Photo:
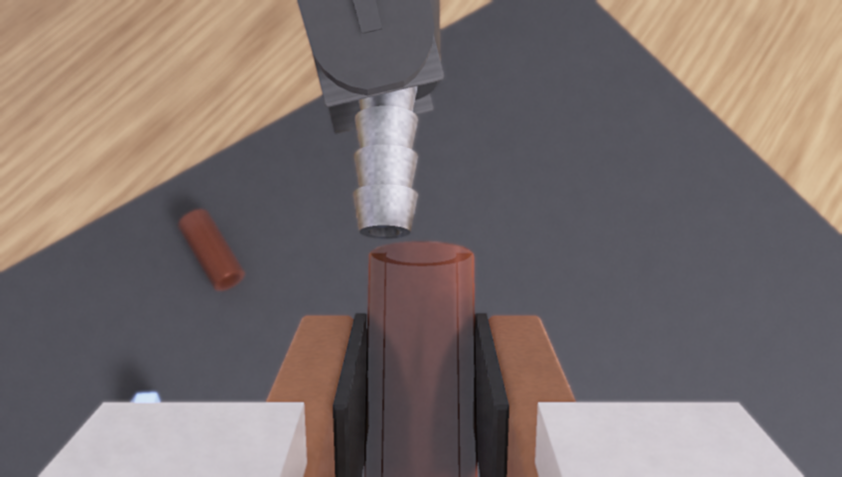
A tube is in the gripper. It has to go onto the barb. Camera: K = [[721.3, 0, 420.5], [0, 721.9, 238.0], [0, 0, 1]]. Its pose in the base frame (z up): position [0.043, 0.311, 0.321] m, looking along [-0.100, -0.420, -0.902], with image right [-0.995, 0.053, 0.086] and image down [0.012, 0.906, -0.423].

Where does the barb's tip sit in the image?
[384, 232]

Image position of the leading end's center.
[421, 254]

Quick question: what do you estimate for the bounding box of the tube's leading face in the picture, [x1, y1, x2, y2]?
[368, 240, 473, 266]

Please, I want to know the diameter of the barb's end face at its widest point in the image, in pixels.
51

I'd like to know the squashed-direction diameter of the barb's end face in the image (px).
14

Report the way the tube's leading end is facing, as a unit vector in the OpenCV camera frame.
[0.00, -0.96, 0.27]

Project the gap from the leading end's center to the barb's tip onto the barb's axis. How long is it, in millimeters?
4.8 mm

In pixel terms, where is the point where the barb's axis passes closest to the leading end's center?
[384, 262]

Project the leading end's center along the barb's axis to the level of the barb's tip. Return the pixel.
[421, 222]

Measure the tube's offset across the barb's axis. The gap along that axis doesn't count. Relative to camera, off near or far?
Near

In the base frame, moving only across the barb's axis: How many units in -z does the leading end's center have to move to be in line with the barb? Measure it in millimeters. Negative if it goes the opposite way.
5.7

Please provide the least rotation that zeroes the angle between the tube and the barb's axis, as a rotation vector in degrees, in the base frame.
[0, 0, 0]

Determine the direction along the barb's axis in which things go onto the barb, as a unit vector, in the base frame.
[-0.04, -0.98, 0.17]

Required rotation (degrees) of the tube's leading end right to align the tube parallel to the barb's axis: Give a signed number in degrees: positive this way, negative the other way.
0

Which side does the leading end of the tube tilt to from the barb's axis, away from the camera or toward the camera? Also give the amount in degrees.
0°

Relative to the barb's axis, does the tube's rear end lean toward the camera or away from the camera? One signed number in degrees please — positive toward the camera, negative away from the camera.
0

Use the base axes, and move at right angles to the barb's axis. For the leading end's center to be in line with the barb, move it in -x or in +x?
+x
